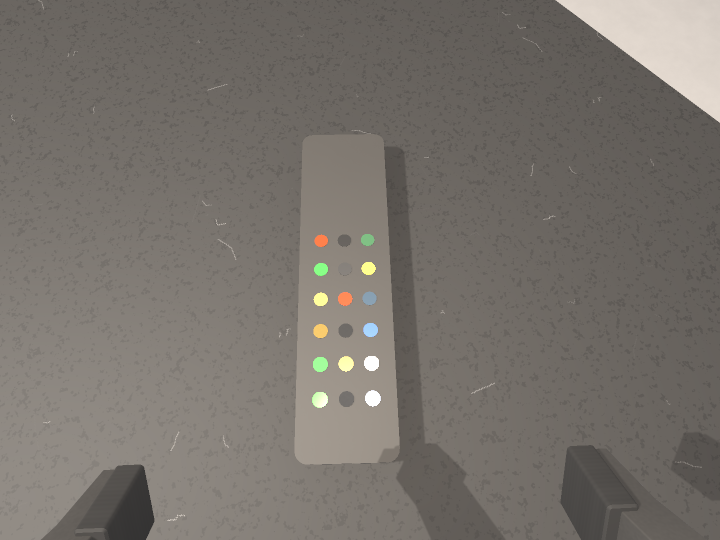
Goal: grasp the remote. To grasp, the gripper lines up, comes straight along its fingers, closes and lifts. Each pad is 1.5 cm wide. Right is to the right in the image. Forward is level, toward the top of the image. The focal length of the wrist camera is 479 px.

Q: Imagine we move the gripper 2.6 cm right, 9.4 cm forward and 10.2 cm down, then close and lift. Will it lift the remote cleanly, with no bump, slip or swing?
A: No

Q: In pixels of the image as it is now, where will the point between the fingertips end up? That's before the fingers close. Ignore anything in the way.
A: [409, 278]

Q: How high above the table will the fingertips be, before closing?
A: 1.1 cm

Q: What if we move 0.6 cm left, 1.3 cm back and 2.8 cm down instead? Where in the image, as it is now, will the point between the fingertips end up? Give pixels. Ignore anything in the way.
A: [337, 530]

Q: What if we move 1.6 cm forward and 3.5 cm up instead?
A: [358, 397]

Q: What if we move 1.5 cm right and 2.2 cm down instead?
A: [408, 481]

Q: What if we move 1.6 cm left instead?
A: [294, 483]

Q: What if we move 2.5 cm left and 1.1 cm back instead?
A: [254, 535]

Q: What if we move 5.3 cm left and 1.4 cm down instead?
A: [164, 482]

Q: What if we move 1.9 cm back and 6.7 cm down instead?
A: [357, 536]
